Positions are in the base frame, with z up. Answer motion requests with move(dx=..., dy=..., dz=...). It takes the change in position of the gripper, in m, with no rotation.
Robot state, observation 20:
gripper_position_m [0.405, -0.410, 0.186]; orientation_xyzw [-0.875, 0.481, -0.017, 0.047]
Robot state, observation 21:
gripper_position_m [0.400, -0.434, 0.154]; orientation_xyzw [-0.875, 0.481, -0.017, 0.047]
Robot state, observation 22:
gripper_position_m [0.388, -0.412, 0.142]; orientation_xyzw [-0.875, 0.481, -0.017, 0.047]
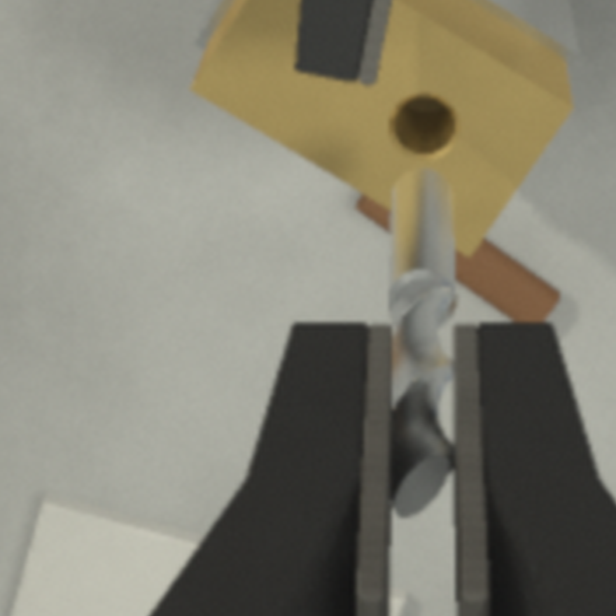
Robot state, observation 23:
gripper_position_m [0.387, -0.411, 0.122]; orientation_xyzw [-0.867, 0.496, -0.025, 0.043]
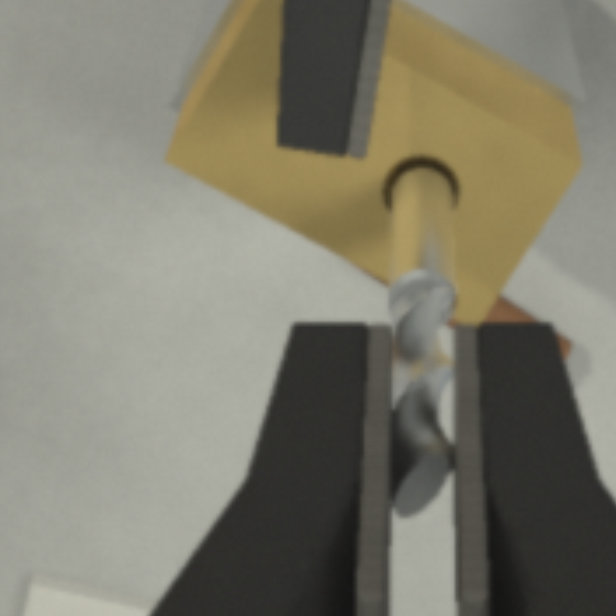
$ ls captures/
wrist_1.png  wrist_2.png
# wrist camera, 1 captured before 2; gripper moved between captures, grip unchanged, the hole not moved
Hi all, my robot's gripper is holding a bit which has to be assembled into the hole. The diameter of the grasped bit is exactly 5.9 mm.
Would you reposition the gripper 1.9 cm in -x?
move(dx=-0.019, dy=0.000, dz=0.000)

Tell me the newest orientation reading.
[-0.867, 0.496, -0.025, 0.043]

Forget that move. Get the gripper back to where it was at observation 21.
move(dx=0.013, dy=-0.023, dz=0.032)
